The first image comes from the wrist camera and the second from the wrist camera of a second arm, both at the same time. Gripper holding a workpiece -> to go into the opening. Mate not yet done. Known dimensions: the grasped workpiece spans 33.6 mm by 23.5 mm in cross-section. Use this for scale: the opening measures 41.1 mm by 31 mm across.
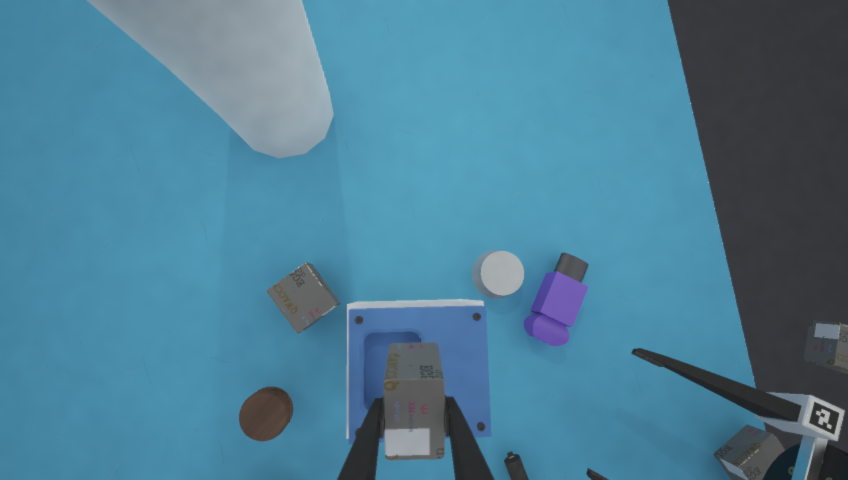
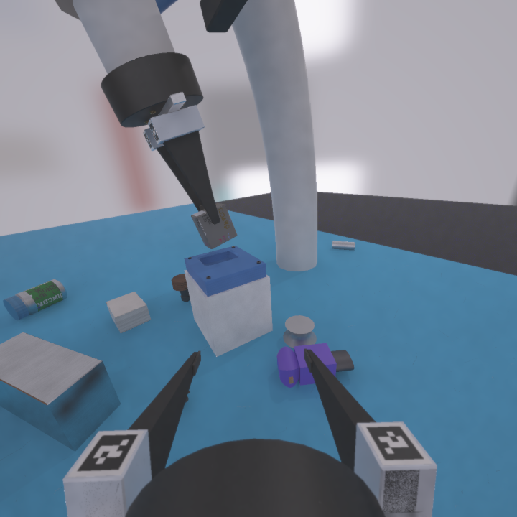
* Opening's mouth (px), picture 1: [392, 372]
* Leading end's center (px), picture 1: [414, 376]
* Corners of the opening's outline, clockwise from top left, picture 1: [363, 333], [421, 331], [422, 411], [363, 414]
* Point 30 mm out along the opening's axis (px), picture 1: [393, 385]
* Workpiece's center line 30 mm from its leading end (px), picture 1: [414, 410]
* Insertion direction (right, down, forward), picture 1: [-0.09, 0.13, 0.99]
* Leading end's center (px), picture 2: [221, 240]
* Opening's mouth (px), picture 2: [218, 256]
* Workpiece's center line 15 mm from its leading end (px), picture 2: [215, 228]
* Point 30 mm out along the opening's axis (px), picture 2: [215, 232]
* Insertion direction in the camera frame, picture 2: [0.07, 0.92, 0.39]
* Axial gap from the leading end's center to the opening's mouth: 22.4 mm
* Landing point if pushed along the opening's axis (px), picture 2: [223, 258]
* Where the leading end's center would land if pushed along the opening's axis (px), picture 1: [411, 367]

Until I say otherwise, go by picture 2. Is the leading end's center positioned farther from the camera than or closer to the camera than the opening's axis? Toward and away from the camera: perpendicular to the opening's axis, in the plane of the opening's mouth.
Closer

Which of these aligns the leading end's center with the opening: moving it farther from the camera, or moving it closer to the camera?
Farther

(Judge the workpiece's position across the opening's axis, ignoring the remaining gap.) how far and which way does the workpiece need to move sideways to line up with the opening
5.2 mm left

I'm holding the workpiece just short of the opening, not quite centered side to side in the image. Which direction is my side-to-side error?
Rightward.

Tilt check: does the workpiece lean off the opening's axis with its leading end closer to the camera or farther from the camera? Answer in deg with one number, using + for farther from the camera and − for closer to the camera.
1.9

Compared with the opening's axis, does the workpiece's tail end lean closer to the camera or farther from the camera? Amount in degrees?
Closer, 1.9°

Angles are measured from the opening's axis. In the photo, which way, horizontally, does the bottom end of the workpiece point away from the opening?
Right

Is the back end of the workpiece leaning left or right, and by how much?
Left, 15.2°

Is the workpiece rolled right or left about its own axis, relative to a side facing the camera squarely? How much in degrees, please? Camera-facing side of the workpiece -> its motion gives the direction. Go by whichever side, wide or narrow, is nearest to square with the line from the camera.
Right, 15.4°

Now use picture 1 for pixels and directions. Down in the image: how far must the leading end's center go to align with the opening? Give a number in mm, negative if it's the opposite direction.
2.2

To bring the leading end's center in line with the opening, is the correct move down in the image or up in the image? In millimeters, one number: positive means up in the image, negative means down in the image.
-2.2

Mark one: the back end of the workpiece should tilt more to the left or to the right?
right

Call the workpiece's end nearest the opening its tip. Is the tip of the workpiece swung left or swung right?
It's swung right.

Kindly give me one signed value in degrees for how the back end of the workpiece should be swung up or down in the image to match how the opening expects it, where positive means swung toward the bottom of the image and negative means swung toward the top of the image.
-15.0°
